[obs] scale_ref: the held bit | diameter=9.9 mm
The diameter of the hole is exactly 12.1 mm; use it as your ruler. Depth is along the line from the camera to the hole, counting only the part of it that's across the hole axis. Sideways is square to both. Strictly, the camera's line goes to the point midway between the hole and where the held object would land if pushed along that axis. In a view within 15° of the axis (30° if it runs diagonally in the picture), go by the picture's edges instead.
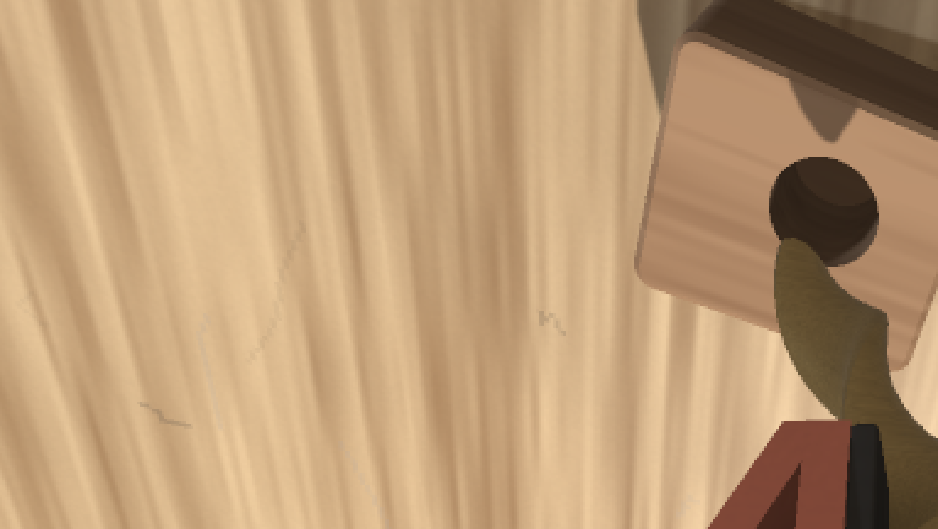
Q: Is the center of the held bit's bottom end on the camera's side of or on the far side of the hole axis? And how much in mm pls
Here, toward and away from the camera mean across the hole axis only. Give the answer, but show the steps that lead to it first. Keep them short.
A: Leading end at (808, 280), hole at (824, 213)
Gap along the axis ≈ 15.4 mm
Pushed straight in, it lands at (825, 225)
Its miss has a component of 10.5 px away from the camera
Scale that way ≈ 8.84 px/mm
Offset = 10.5 / 8.84 = 1.2 mm
Answer: Far side, 1.2 mm
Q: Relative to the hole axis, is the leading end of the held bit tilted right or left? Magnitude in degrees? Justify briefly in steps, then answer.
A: Leading end at (808, 280)
30 mm back along its center line: (896, 445)
If it were straight, that would be at (763, 429)
The difference has a component of 132.0 px right
At about 12.6 px/mm, that's 132.0 / 12.6 = 10.5 mm
Its rear end leans asin(10.5 / 30) = 20° that way, so its leading end points left
Answer: Left, 20 degrees
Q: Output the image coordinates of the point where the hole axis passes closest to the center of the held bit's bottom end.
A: (807, 267)
